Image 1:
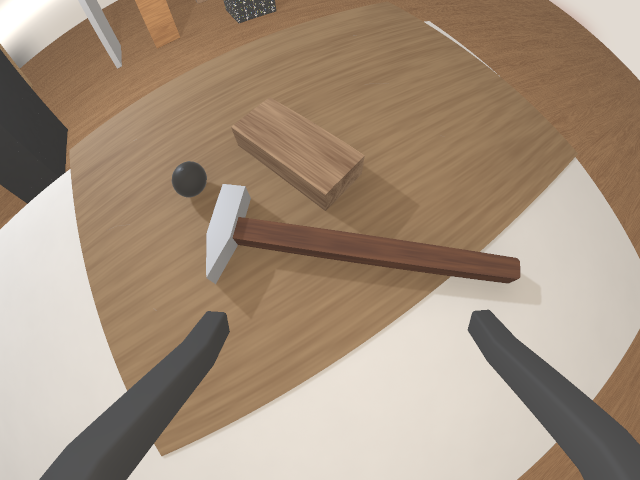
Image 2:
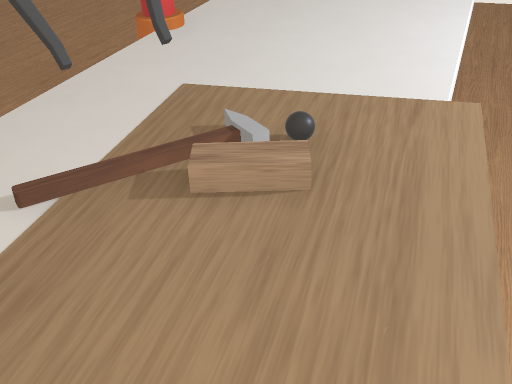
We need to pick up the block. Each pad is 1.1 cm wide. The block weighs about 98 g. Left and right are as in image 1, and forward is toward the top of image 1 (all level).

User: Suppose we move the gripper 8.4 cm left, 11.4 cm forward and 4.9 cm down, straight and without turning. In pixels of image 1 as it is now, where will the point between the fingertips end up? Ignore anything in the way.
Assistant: (226, 170)

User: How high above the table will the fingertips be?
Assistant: 5.2 cm

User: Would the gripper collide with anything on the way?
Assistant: No
